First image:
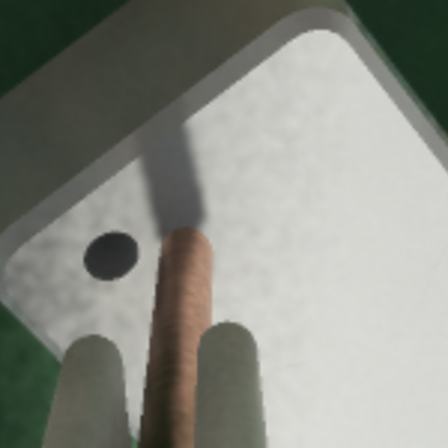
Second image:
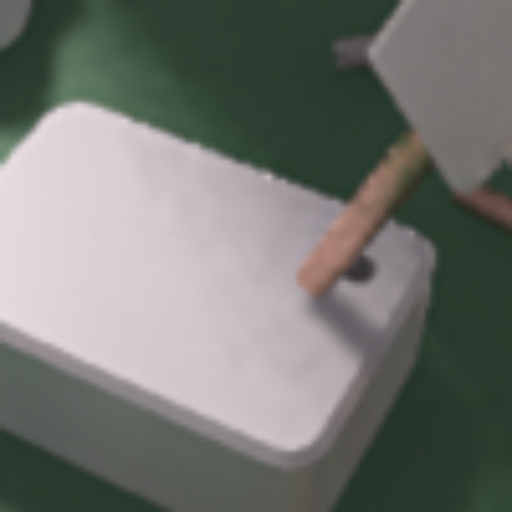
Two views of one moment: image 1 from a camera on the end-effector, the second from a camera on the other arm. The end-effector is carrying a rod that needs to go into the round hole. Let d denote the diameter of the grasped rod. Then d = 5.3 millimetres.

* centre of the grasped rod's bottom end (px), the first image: [186, 254]
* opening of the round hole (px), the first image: [111, 256]
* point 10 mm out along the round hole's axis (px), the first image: [129, 327]
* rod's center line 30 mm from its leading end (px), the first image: [176, 414]
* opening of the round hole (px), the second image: [357, 268]
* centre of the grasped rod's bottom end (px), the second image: [314, 279]
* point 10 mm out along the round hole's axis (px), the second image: [364, 218]
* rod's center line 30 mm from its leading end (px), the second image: [419, 151]
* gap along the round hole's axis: 2.0 mm
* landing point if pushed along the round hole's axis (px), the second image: [313, 289]
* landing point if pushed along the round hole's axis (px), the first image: [181, 241]
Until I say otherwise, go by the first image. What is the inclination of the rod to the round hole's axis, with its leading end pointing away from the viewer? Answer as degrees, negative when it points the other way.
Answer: 19.1
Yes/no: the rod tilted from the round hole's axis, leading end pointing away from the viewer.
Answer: yes
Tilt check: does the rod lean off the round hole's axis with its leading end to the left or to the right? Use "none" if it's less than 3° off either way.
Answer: right
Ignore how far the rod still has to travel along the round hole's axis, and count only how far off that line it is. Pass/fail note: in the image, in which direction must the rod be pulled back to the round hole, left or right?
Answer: Left
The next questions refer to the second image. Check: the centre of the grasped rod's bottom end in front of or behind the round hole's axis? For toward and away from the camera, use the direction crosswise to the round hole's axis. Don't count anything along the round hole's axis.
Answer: in front
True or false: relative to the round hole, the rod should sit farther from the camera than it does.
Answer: True
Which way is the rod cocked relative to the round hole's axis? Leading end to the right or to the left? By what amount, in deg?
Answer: left, 20.5°
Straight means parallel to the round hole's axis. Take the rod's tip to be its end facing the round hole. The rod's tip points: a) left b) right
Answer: a
